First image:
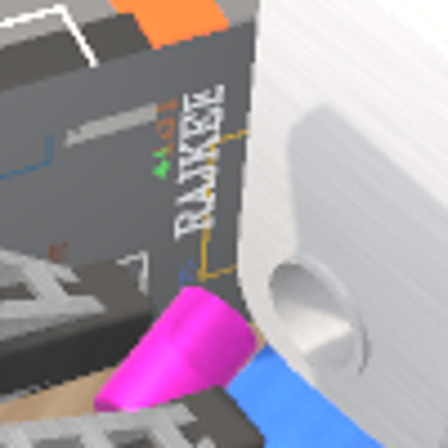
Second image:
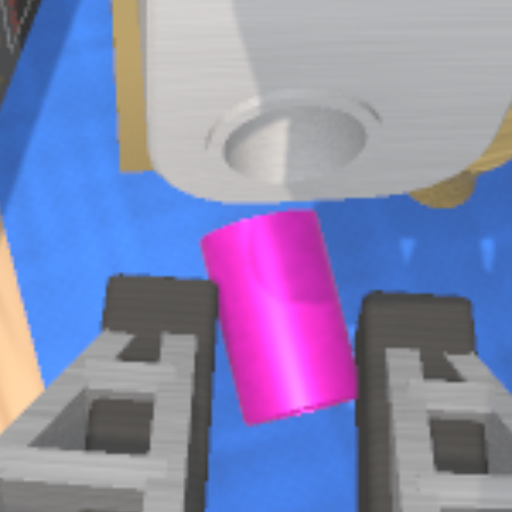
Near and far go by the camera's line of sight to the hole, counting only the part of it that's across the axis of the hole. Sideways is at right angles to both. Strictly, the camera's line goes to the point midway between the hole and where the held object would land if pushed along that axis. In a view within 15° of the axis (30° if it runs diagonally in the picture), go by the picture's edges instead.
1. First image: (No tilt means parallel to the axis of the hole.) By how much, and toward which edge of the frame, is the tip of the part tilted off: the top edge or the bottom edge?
16° toward the top edge

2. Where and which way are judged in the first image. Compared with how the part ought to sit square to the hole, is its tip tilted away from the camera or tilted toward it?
Toward it

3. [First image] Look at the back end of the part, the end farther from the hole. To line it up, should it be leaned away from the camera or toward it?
Toward it

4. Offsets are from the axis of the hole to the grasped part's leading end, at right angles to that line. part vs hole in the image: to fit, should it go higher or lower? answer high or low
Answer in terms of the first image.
low

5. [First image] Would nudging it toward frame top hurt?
Yes
